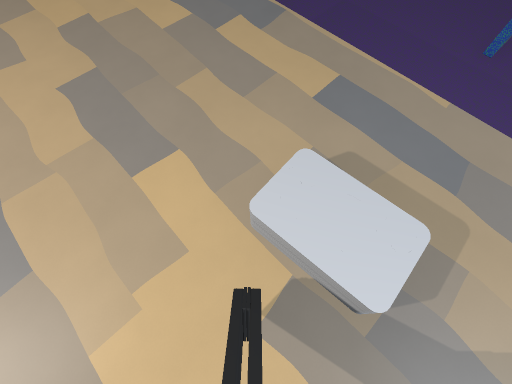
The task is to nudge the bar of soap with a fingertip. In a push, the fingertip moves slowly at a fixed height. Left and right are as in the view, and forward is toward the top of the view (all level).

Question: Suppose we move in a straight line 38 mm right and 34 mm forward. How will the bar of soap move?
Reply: It slides along with almost no turn.

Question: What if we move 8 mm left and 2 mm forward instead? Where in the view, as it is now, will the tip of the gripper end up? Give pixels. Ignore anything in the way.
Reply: (232, 299)

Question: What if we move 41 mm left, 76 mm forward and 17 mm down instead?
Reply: (192, 187)
